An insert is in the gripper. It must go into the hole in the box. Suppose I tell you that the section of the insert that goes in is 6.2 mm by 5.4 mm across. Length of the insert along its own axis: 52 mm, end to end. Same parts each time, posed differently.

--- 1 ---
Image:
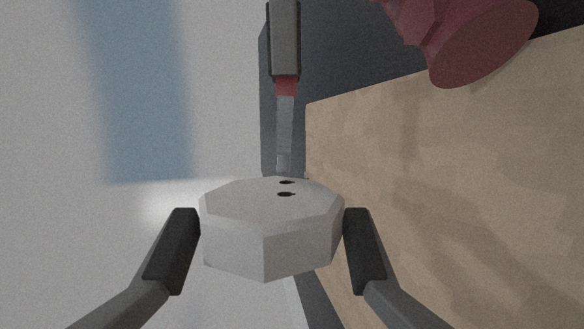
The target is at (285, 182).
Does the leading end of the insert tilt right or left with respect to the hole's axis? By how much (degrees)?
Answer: left, 3.2 degrees
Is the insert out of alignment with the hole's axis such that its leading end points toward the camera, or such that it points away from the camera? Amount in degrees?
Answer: toward, 4.1 degrees
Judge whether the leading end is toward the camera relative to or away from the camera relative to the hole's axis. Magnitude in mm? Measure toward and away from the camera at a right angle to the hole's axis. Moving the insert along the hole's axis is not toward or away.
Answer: away, 6.4 mm
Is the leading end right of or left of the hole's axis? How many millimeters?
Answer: left, 1.6 mm
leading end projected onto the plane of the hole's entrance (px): (282, 178)

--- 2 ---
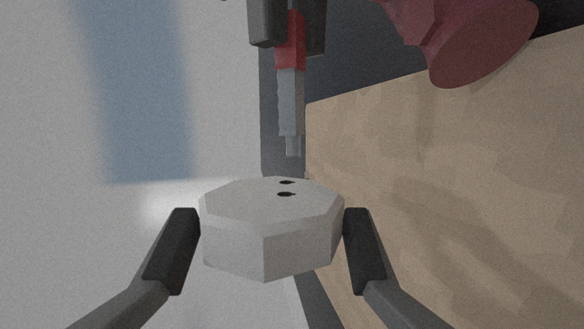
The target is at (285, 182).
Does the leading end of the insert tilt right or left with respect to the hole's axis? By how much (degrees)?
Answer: right, 1.3 degrees
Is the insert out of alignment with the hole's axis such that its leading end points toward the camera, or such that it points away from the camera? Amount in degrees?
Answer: toward, 1.7 degrees
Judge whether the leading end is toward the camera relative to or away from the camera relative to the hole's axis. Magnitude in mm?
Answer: toward, 2.7 mm
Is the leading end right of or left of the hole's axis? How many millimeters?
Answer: right, 2.9 mm
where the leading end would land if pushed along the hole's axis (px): (292, 184)

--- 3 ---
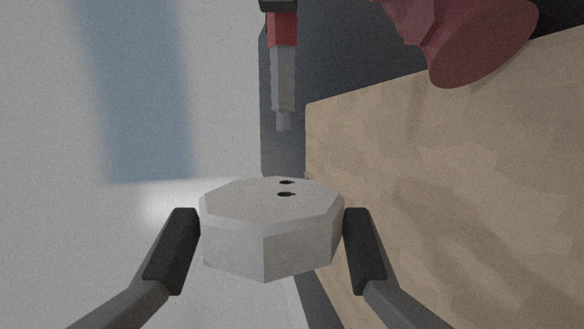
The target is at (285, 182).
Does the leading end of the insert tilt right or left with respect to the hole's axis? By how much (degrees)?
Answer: right, 0.3 degrees
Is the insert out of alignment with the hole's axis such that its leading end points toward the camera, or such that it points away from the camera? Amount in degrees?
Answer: away, 8.0 degrees
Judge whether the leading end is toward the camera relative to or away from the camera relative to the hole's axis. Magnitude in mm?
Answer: away, 6.8 mm
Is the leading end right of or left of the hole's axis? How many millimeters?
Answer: left, 1.1 mm
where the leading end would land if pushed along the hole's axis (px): (283, 178)

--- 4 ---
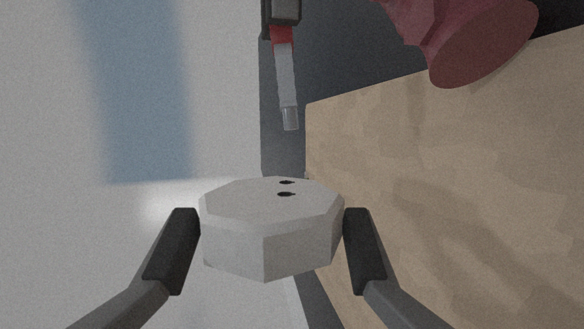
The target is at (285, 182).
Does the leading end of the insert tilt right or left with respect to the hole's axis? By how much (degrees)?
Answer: right, 5.5 degrees
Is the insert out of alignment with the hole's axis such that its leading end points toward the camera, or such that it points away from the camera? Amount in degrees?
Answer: toward, 10.2 degrees
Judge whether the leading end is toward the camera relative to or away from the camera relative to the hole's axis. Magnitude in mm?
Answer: away, 1.9 mm
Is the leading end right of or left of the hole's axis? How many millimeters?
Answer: right, 2.1 mm
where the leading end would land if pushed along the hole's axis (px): (290, 180)

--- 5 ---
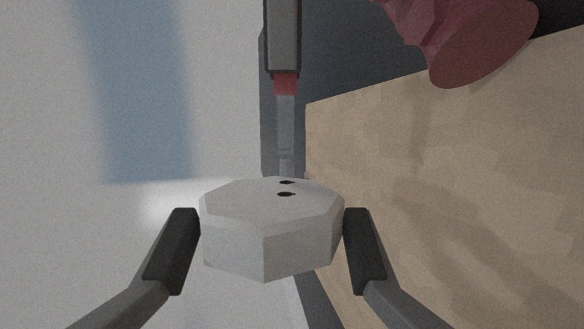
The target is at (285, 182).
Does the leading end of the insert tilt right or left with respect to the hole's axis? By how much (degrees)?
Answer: 0.0 degrees
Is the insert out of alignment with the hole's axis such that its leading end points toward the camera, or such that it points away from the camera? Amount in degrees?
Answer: 0.0 degrees
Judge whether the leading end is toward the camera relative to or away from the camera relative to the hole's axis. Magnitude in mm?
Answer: 0.0 mm
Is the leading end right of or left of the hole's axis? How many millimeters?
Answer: 0.0 mm
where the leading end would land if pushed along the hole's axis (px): (285, 182)

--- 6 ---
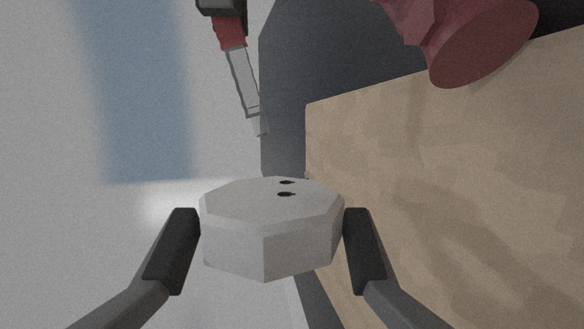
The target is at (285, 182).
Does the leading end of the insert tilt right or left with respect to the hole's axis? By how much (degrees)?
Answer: right, 15.0 degrees
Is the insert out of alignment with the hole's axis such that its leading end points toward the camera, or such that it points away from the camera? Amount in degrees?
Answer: away, 8.5 degrees
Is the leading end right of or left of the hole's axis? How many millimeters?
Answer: left, 9.7 mm
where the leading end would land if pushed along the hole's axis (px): (263, 182)

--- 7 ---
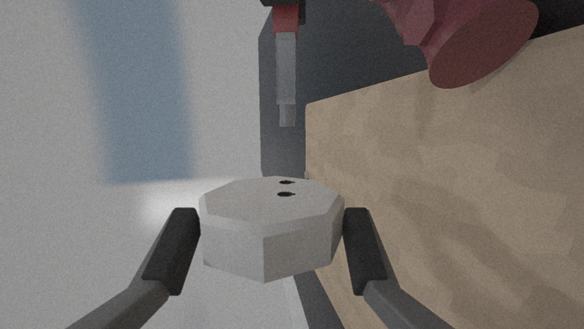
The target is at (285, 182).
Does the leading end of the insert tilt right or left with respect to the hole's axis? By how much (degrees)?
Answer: 0.0 degrees
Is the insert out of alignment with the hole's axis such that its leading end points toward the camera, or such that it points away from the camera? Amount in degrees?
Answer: away, 1.4 degrees
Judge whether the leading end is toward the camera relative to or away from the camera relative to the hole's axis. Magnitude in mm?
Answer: toward, 1.2 mm
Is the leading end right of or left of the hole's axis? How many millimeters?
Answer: right, 0.4 mm
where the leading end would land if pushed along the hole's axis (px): (286, 183)

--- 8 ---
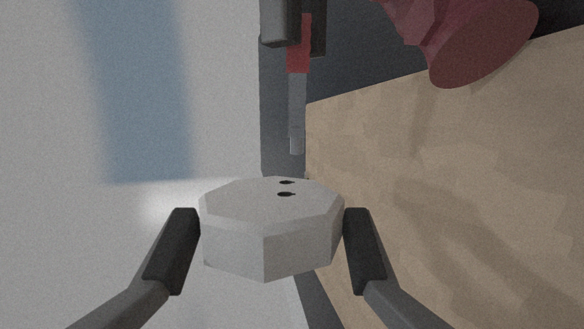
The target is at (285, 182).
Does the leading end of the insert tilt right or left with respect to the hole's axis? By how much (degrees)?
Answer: left, 0.8 degrees
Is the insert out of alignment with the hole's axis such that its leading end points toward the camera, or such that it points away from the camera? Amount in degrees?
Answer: away, 9.9 degrees
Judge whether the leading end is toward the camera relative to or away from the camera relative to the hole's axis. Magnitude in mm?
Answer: away, 5.5 mm
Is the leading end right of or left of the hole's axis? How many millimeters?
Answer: right, 4.4 mm
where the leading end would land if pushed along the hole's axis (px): (295, 178)
